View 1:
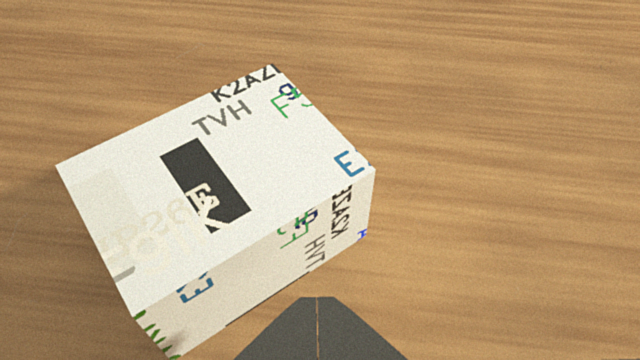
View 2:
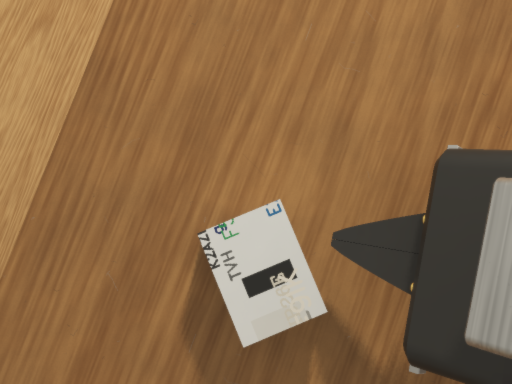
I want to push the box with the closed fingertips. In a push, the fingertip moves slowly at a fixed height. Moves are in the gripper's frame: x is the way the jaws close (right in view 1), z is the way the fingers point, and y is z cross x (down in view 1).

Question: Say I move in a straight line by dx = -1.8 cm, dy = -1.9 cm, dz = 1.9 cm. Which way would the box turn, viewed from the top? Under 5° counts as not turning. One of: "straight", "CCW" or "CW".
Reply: straight
